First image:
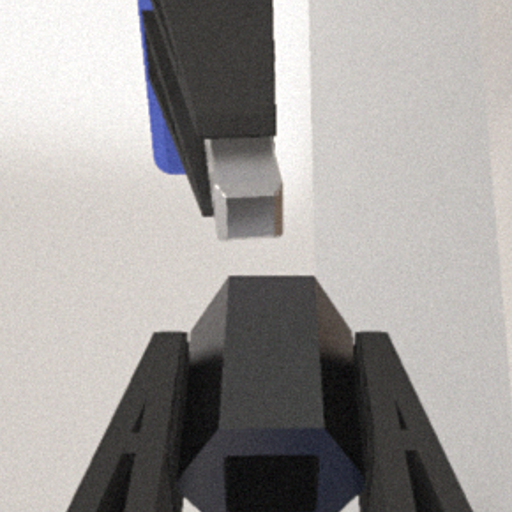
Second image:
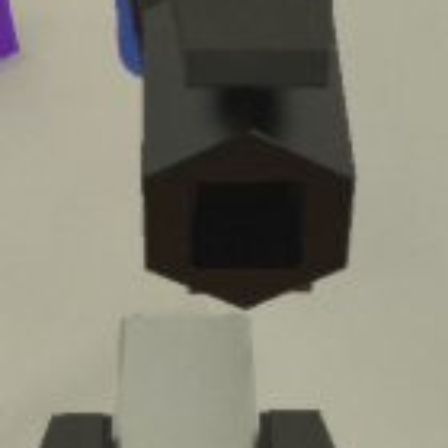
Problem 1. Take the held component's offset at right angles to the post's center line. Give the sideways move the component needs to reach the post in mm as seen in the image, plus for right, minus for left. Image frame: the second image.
-7.1 mm

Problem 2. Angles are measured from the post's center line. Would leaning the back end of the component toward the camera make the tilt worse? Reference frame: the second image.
Yes

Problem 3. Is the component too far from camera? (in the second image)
Yes

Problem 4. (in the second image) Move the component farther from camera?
No
